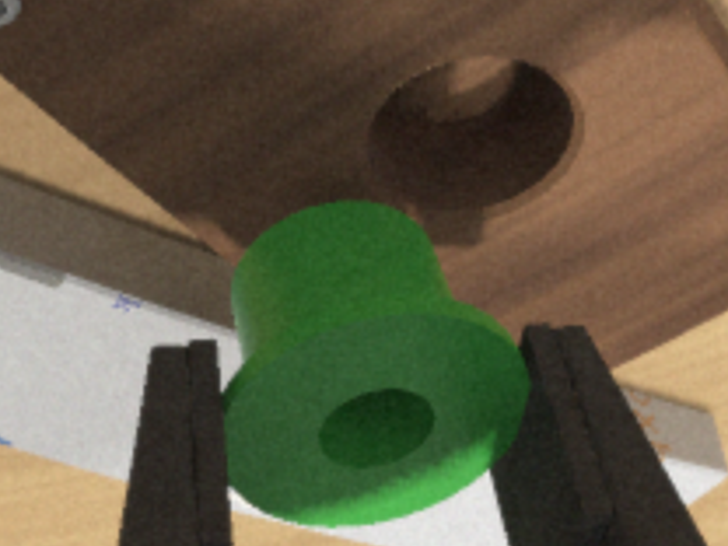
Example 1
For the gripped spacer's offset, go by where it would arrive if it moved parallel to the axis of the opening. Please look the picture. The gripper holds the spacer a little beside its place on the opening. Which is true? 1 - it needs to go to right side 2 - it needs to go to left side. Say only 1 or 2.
1
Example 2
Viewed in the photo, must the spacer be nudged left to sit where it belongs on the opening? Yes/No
No
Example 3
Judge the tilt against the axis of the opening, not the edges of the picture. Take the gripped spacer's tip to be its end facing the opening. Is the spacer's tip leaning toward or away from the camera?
It's leaning away from the camera.
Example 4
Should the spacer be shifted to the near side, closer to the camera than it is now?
Yes
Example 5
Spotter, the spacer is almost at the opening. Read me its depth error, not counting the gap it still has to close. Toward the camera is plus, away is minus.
-5.8 mm
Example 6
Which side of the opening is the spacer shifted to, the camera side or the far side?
The far side, 5.8 mm.
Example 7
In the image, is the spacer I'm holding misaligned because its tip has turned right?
No
